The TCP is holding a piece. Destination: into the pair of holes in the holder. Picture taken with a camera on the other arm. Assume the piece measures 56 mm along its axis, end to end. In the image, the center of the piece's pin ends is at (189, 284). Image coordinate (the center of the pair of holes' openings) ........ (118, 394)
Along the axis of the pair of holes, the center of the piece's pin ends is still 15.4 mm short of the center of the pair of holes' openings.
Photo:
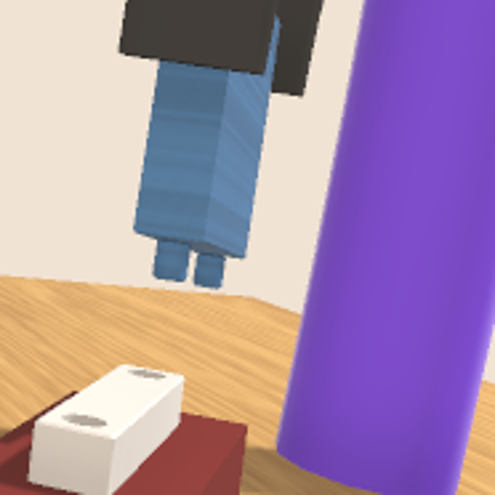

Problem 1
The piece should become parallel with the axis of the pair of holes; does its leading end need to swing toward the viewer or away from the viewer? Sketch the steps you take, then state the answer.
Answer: If it were straight, the piece would be seen about 84° from end-on
It's seen about 90° from end-on
Its tail end leans 90 - 84 = 6° away from the viewer, so its leading end points toward the viewer
Answer: away

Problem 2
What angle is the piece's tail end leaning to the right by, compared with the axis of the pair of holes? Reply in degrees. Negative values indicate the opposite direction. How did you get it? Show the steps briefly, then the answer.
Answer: Leading end at (189, 284)
30 mm back along its center line: (213, 123)
If it were straight, that would be at (210, 121)
The difference has a component of 4.2 px to the right
At about 5.66 px/mm, that's 4.2 / 5.66 = 0.7 mm
Its tail end leans asin(0.7 / 30) = 1° that way, so its leading end points to the left
Answer: +1

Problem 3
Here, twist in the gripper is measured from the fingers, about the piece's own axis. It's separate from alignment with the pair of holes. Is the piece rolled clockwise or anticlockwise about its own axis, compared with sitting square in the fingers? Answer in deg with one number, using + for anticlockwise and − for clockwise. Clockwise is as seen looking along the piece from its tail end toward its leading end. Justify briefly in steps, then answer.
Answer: Across its leading end, its midline runs from (174, 282) to (204, 286)
Square in the fingers, that would run from (174, 282) to (204, 286)
So it's rolled about 0°
Answer: 0

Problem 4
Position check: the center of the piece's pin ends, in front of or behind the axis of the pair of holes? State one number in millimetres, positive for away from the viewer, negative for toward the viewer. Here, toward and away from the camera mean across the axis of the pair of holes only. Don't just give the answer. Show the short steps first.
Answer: Leading end at (189, 284), pair of holes at (118, 394)
Gap along the axis ≈ 15.4 mm
Pushed straight in, it lands at (178, 367)
Its miss has a component of 36.4 px away from the viewer
Scale that way ≈ 1.08 px/mm
Offset = 36.4 / 1.08 = 33.7 mm
Answer: +33.7

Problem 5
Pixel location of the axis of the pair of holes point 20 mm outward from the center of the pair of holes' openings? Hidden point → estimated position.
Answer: (133, 271)

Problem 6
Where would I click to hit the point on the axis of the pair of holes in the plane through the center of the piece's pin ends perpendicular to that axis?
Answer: (130, 299)

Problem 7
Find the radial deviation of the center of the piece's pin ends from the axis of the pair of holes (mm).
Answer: 34.9 mm
